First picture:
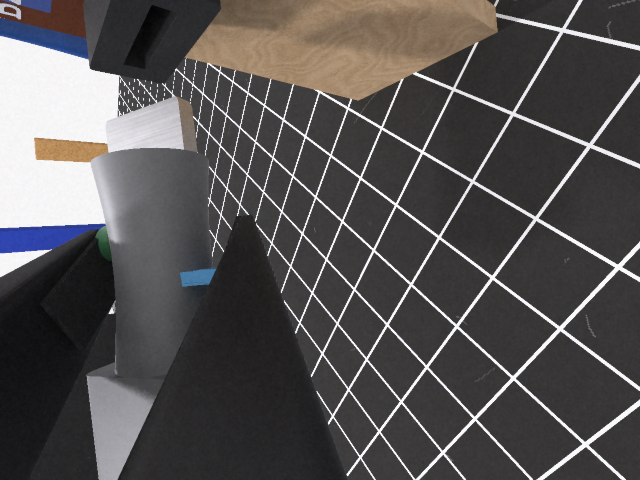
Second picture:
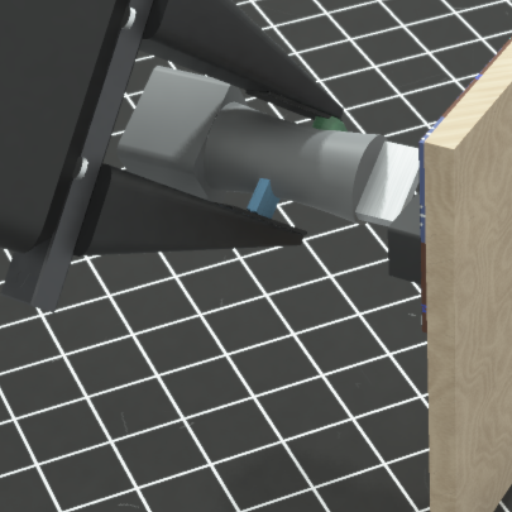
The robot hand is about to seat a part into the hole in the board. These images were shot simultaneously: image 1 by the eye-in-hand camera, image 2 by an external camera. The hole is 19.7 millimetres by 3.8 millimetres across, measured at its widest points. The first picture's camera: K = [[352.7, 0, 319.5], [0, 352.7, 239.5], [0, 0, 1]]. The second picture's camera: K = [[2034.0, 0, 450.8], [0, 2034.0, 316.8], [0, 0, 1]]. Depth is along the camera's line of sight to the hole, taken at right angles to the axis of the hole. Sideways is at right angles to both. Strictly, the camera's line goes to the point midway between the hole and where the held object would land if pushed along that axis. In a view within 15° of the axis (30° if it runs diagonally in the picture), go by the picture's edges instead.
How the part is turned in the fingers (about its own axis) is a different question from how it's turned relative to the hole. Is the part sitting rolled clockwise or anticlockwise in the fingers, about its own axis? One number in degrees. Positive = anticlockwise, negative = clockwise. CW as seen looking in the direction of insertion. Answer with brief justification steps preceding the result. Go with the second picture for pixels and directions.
Across its tip, its midline runs from [398, 223] to [426, 155]
Square in the fingers, that would run from [402, 228] to [423, 151]
So it's rolled about 19° anticlockwise
Answer: +19
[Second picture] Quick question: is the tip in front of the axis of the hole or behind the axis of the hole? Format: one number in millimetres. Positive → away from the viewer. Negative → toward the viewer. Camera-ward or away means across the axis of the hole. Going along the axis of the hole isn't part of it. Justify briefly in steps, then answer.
The second picture: tip at [412, 189], hole at [417, 217]
The first picture: tip at [146, 111], hole at [148, 41]
Let g be the gap along the axis, d the offset away from the second picture's camera, and s the offset downward in the second picture
s ≈ -5.9 mm
In the second picture it looks 2.8 mm out along the axis: 0.93 g - 0.37 d = 2.8
In the first picture it looks 12.3 mm out along the axis: 0.88 g + 0.44 d - 0.17 s = 12.3
Solving: g = 7.4 mm, d = 10.9 mm
Answer: +10.9
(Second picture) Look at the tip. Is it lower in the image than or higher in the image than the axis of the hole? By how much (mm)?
Higher, 5.9 mm
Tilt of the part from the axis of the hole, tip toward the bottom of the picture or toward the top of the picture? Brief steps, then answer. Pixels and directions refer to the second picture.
Tip at [412, 189]
50 mm back along its center line: [220, 145]
If it were straight, that would be at [224, 139]
The difference has a component of 6.2 px toward the bottom of the picture
At about 4.21 px/mm, that's 6.2 / 4.21 = 1.5 mm
Its rear end leans asin(1.5 / 50) = 2° that way, so its tip points toward the top of the picture
Answer: Up
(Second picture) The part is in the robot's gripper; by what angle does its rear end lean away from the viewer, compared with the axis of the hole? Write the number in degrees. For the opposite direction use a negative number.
-1
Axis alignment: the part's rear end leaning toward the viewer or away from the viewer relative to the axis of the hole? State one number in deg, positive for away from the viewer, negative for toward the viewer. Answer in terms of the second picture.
-1
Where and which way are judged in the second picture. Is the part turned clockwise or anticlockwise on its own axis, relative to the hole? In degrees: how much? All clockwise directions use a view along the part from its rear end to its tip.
Clockwise, 28°
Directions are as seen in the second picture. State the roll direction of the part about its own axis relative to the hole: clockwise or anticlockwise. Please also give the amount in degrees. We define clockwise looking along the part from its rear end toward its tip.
Clockwise, 28°
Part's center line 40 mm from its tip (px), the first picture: [170, 312]
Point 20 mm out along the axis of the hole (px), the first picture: [159, 161]
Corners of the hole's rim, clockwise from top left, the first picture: [151, 4], [179, 13], [145, 69], [123, 64]
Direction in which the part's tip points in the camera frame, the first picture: [-0.12, -0.99, 0.01]
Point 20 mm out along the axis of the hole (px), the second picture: [338, 196]
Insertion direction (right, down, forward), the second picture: [0.90, 0.26, -0.34]
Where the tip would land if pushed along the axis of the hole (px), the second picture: [441, 197]
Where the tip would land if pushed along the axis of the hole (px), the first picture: [143, 74]
